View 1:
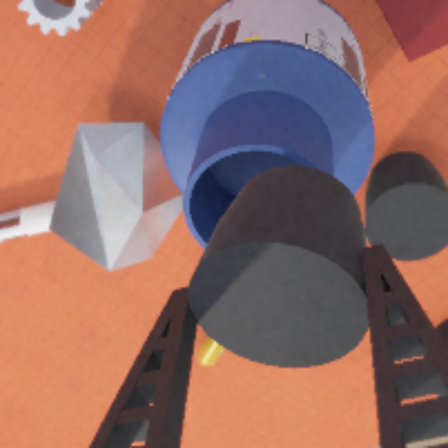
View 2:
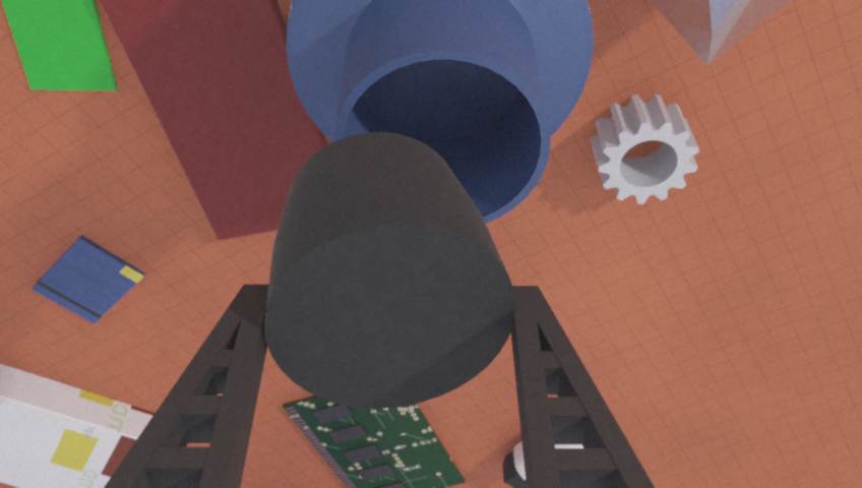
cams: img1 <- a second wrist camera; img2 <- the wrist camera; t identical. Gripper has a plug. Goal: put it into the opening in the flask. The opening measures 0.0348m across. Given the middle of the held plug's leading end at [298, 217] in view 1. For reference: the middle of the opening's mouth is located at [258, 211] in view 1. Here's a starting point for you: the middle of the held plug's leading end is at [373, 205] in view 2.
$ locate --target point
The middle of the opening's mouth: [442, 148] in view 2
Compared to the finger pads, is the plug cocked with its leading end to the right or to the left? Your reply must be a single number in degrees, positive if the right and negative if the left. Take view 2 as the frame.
-8
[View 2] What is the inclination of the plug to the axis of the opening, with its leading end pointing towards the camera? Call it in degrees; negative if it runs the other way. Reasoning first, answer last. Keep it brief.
If it were straight, the plug would be seen about 38° from end-on
It's seen about 36° from end-on
Its tail end leans 38 - 36 = 2° nearer to the camera, so its leading end points further from the camera
Answer: -2
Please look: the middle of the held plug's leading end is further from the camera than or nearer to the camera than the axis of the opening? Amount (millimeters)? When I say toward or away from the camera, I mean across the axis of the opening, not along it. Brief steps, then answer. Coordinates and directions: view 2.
View 2: leading end at [373, 205], opening at [442, 148]
View 1: leading end at [298, 217], opening at [258, 211]
Let g be the gap along the axis, d the offset away from view 2's camera, and s the offset to the right in view 2
s ≈ -11.4 mm
In view 2 it looks 9.2 mm out along the axis: 0.56 g + 0.83 d + 0.06 s = 9.2
In view 1 it looks 0.3 mm out along the axis: 0.58 g - 0.75 d + 0.31 s = 0.3
Solving: g = 11.8 mm, d = 4.0 mm
Answer: Further, 4.0 mm
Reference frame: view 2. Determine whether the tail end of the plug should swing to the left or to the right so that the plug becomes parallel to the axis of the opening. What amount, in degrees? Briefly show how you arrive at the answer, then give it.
Leading end at [373, 205]
20 mm back along its center line: [386, 283]
If it were straight, that would be at [367, 286]
The difference has a component of 18.5 px to the right
At about 6.66 px/mm, that's 18.5 / 6.66 = 2.8 mm
Its tail end leans asin(2.8 / 20) = 8° that way, so its leading end points to the left
Answer: Left, 8°
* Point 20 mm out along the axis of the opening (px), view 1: [253, 263]
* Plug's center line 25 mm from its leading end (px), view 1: [280, 297]
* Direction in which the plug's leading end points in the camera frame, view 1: [0.13, -0.65, 0.74]
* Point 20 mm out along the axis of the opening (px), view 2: [443, 219]
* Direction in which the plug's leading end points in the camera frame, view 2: [-0.14, -0.62, 0.77]
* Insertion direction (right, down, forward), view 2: [0.00, -0.65, 0.76]
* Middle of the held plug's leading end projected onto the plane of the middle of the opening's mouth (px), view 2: [376, 165]
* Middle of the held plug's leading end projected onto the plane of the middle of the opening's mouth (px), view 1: [299, 188]
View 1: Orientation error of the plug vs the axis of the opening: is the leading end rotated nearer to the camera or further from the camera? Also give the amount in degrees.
Nearer, 4°
